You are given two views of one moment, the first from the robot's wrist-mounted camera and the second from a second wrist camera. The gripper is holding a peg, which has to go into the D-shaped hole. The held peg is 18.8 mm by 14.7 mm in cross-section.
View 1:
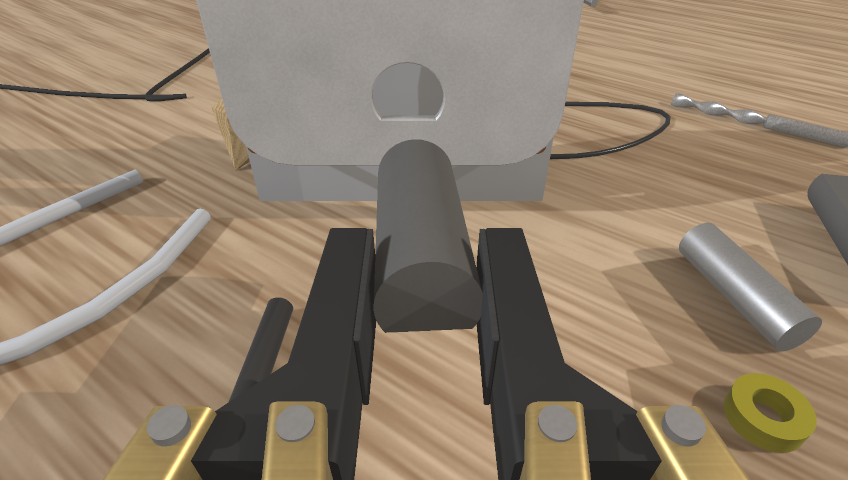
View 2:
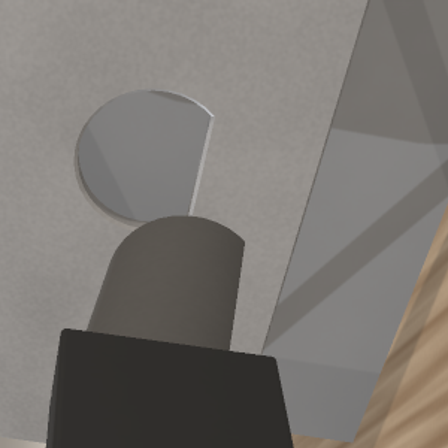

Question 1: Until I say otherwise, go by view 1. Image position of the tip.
[415, 174]
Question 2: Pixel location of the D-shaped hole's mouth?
[407, 98]
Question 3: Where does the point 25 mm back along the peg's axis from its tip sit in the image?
[420, 225]
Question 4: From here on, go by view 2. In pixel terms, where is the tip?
[185, 289]
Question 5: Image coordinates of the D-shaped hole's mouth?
[152, 164]
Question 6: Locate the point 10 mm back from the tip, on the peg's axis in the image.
[175, 333]
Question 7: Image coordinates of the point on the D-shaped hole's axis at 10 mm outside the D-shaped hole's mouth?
[151, 199]
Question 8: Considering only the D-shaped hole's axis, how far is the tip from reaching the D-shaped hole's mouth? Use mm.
35 mm
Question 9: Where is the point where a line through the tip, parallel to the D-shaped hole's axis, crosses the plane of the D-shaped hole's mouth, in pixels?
[183, 151]
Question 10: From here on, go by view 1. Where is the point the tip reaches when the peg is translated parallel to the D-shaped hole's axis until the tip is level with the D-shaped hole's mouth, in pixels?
[417, 110]
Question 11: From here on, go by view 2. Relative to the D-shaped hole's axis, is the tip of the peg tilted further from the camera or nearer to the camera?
Further
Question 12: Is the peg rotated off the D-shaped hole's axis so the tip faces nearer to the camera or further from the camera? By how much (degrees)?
4.8° further
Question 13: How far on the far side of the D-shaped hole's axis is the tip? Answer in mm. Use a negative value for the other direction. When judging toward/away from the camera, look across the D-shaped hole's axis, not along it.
-2
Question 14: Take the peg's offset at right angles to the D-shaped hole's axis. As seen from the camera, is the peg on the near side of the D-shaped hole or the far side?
near
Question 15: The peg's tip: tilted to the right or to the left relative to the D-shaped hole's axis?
Right
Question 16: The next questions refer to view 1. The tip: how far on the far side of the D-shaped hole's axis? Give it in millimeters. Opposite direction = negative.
4
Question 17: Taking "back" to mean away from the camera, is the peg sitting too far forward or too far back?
too far back
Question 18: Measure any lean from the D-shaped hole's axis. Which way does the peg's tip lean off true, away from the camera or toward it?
Away
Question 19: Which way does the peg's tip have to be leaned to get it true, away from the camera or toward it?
Toward
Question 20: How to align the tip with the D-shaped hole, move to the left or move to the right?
Left
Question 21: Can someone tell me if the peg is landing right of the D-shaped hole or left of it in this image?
It's landing right of it.
